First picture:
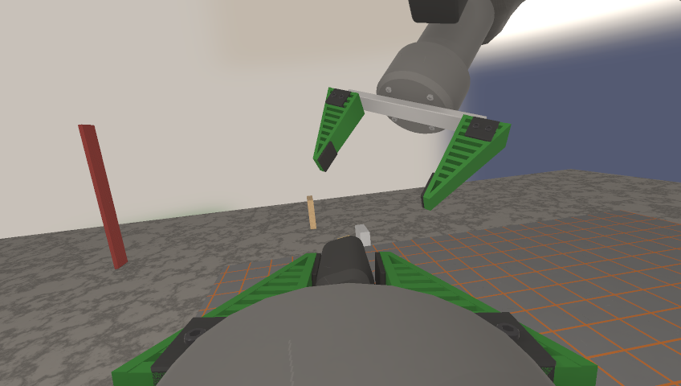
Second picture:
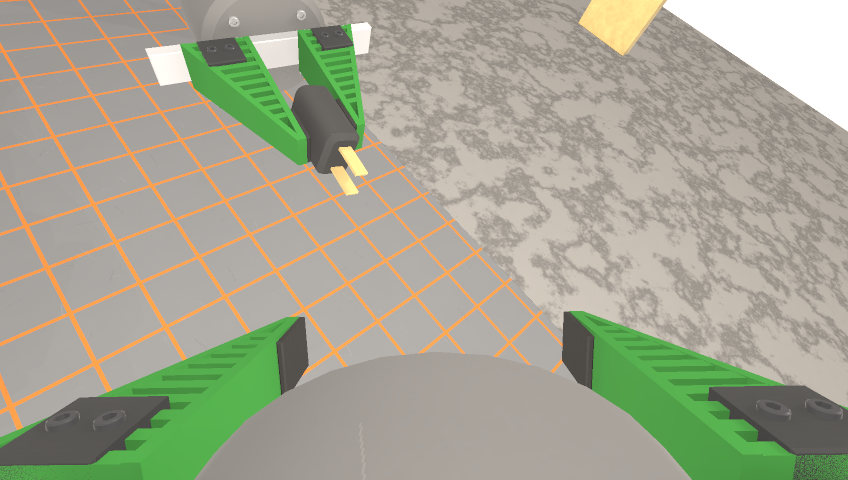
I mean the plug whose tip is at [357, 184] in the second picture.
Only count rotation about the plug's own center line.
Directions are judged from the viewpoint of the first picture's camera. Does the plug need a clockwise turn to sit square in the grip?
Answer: yes
